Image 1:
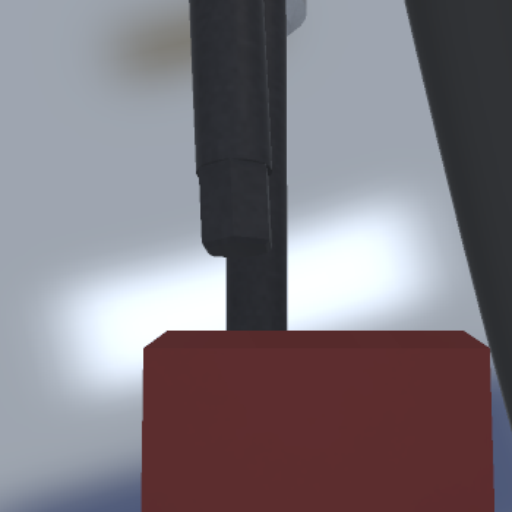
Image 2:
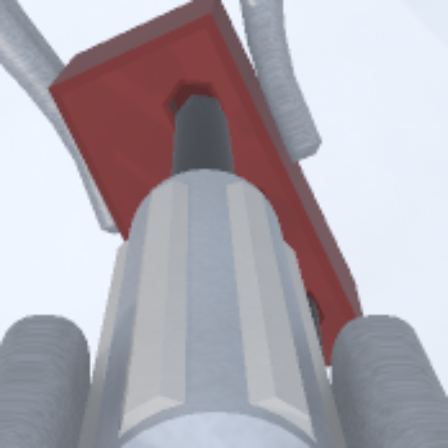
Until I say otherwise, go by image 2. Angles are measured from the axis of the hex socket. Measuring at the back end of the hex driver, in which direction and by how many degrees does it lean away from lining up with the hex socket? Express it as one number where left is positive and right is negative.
-2°
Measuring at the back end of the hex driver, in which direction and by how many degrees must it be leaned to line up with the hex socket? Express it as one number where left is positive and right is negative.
+2°
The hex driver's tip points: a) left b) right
a
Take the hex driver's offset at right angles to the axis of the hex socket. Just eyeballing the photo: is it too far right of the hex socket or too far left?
It's too far right.
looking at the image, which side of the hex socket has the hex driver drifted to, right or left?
right
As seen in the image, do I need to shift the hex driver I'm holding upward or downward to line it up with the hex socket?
downward
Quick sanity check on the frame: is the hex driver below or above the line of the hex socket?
Above
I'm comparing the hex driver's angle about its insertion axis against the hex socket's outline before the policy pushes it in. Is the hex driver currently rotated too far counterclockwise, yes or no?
No.
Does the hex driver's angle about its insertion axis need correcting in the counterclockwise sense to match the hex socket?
Yes.
